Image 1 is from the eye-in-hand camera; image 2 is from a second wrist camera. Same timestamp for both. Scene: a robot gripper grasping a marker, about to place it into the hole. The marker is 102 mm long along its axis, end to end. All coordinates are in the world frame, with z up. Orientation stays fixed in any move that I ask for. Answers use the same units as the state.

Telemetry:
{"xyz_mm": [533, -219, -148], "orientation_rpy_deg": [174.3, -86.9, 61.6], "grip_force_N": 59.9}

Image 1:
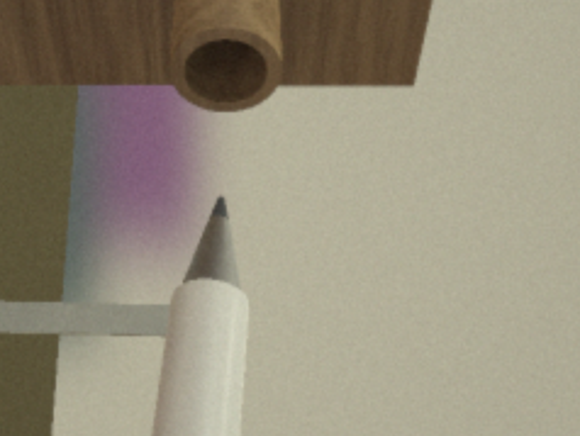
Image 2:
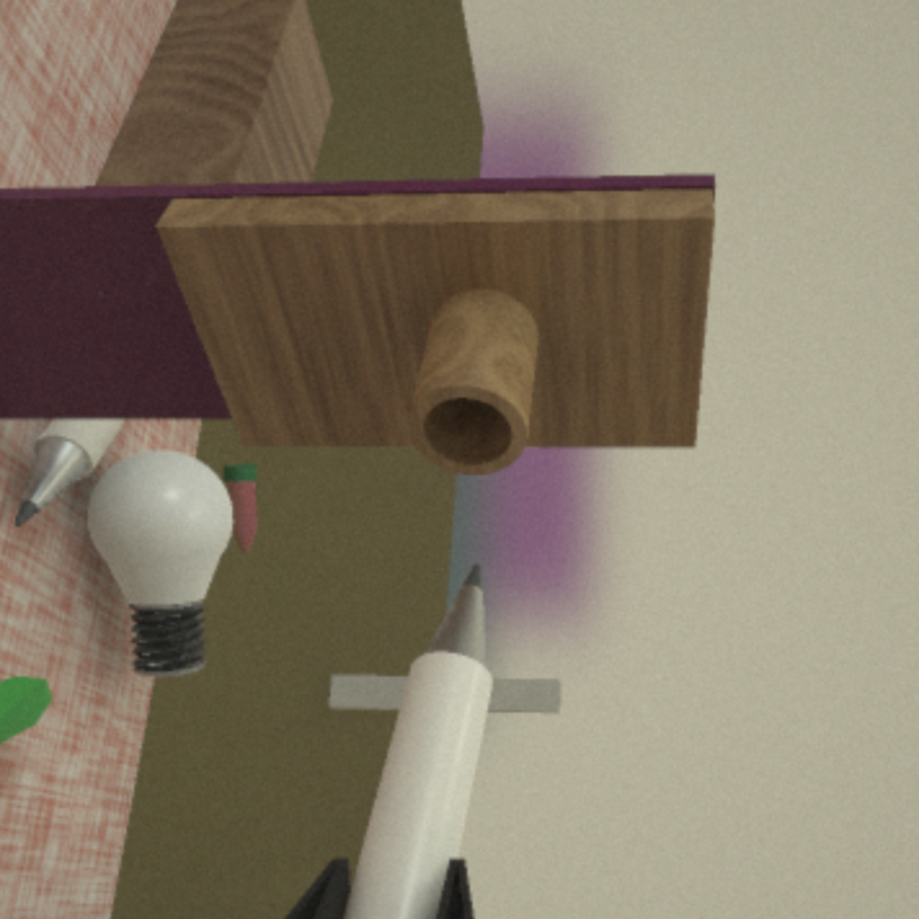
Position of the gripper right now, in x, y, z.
[533, -219, -148]
